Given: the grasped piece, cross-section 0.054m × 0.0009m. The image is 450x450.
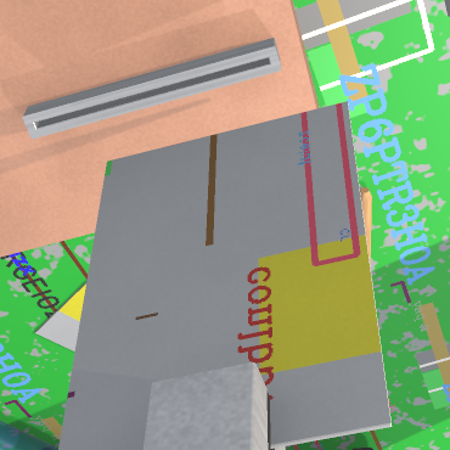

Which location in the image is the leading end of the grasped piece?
[224, 133]
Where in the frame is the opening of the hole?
[150, 93]
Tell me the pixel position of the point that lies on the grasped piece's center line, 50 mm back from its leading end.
[220, 294]
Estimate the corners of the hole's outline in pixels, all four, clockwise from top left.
[37, 121], [264, 58], [266, 65], [40, 127]
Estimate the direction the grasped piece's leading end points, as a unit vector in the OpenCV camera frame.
[-0.02, -0.73, 0.68]
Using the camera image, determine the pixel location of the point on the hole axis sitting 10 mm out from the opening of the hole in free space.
[147, 110]
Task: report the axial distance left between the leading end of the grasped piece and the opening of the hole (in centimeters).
1.12 cm
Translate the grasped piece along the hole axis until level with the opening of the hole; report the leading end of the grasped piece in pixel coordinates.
[225, 113]
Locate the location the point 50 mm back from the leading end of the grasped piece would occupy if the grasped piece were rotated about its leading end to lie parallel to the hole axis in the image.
[223, 245]
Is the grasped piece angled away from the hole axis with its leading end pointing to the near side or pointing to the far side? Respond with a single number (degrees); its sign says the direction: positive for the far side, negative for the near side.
-12
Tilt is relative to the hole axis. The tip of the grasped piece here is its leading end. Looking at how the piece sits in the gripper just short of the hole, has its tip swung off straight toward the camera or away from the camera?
Its tip has swung 12° toward the camera.
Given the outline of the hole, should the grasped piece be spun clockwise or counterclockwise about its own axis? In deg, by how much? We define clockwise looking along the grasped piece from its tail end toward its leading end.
Clockwise, 1°
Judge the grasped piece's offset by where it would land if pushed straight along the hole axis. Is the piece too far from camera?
Yes
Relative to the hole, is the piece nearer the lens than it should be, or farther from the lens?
Farther
